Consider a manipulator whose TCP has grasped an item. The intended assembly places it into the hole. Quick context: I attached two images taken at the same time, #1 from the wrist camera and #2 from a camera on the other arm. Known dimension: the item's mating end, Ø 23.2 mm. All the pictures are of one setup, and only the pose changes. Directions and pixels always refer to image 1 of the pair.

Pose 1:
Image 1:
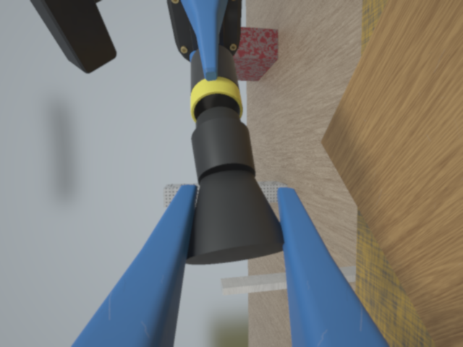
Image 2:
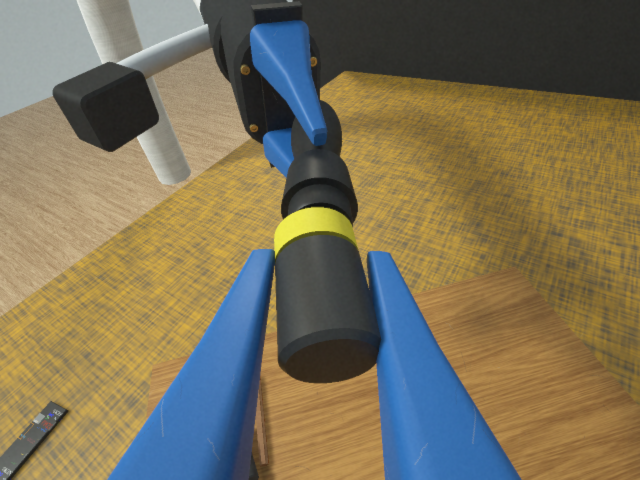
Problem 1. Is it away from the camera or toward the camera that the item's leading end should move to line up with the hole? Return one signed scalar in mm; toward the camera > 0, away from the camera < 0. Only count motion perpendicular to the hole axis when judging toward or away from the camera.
+2.7
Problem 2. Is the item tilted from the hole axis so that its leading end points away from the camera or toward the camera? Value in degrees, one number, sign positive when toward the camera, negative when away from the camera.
+5
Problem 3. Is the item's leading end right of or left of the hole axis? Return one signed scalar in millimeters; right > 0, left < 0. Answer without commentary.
0.0
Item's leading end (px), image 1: [218, 122]
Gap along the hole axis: 4.3 mm

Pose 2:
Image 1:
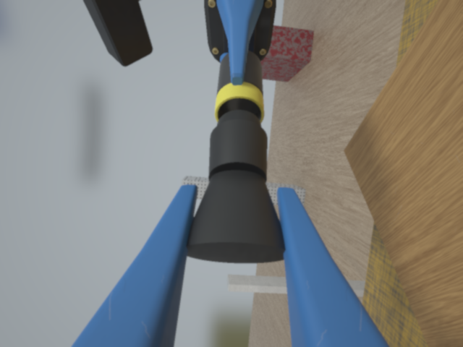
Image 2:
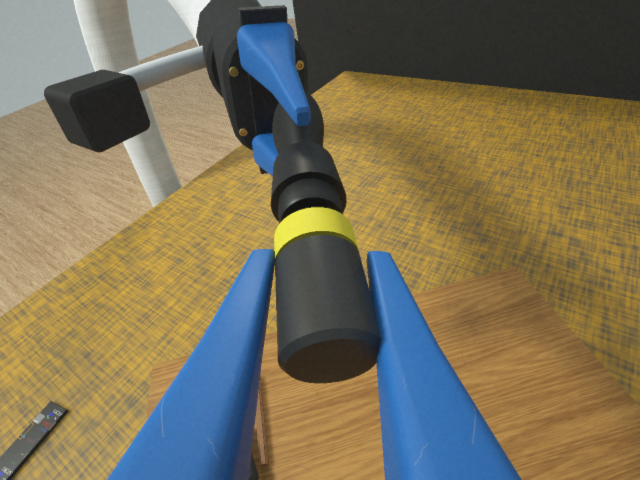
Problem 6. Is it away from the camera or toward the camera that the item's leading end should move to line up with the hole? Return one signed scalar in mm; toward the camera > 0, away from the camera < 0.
0.0
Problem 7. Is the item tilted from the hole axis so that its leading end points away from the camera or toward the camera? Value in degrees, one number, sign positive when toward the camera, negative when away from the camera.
0
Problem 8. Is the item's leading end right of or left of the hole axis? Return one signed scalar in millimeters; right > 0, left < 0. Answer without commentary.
0.0
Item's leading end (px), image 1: [239, 126]
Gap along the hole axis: 7.9 mm

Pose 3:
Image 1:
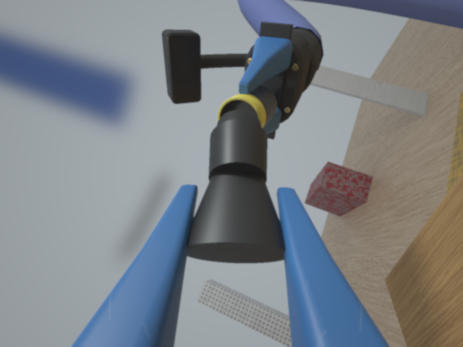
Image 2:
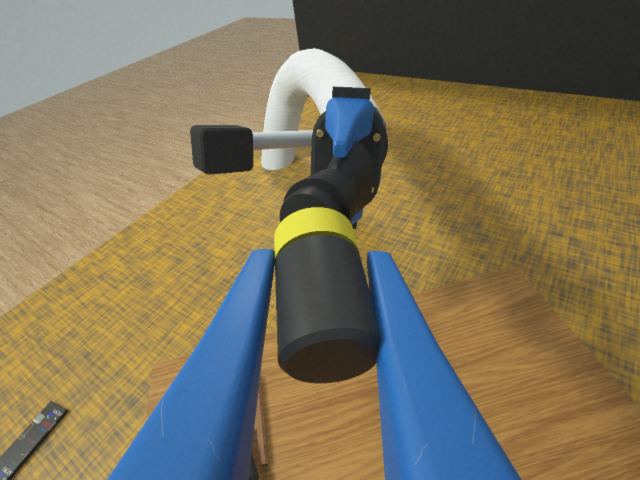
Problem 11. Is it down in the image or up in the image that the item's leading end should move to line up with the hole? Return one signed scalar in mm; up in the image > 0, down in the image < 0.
-1.1
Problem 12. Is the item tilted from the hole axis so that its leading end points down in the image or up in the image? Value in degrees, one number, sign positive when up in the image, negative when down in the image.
+27
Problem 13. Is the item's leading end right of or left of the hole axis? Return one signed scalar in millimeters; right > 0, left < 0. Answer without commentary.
+5.0
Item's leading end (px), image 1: [239, 126]
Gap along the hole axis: 13.3 mm

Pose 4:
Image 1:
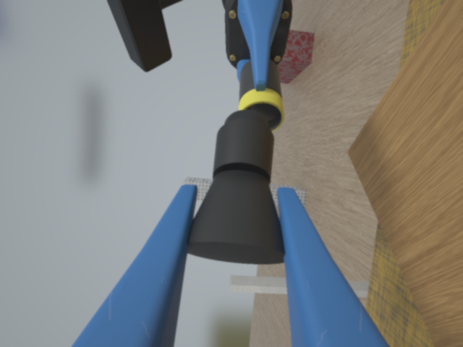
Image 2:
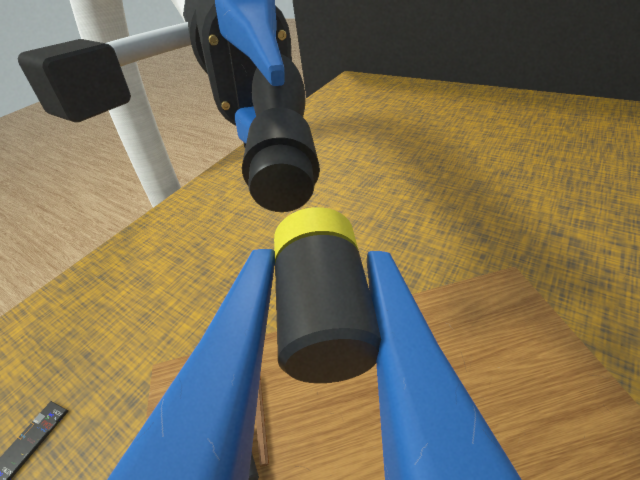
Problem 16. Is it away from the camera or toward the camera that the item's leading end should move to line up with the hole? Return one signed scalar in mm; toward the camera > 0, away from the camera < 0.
-10.5
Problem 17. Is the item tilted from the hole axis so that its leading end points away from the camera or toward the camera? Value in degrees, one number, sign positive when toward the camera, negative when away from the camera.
+1
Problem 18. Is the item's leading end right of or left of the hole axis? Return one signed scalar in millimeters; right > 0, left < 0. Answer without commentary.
-8.2
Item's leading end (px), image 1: [246, 125]
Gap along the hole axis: 15.9 mm

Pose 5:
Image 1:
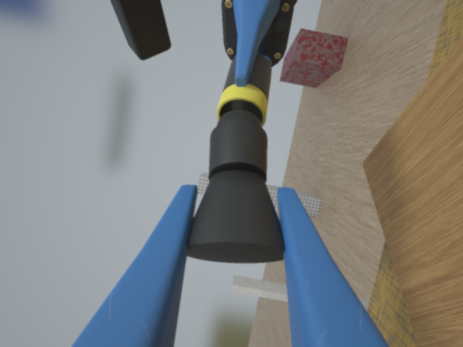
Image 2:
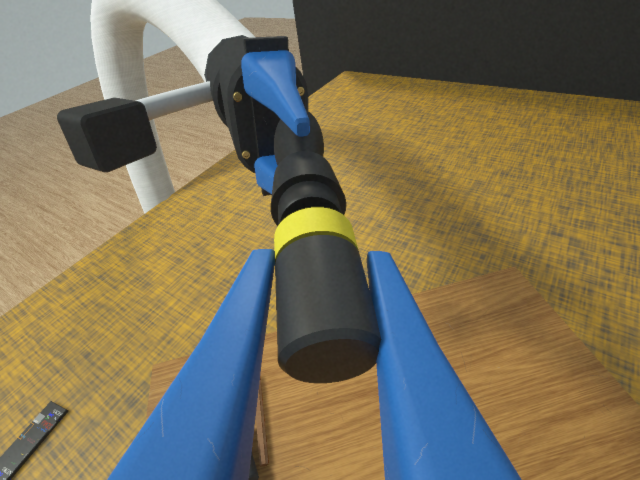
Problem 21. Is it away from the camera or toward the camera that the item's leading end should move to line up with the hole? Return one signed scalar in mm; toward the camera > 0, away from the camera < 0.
-0.2
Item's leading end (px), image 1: [239, 126]
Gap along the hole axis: 6.9 mm

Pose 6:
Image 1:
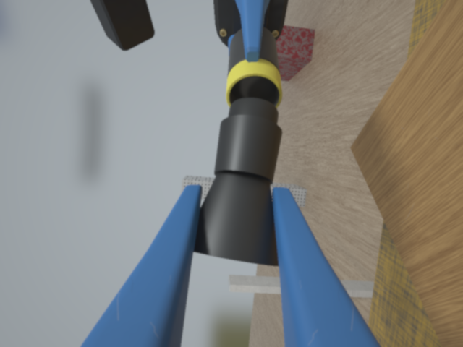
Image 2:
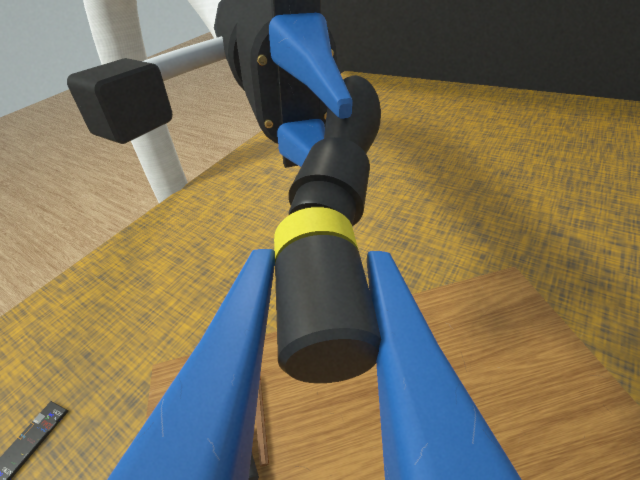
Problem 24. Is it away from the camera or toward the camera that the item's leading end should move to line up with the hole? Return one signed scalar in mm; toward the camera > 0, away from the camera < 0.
+2.3
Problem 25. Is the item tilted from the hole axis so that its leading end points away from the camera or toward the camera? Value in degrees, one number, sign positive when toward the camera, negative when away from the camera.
+20
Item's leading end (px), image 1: [254, 110]
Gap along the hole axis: 6.2 mm
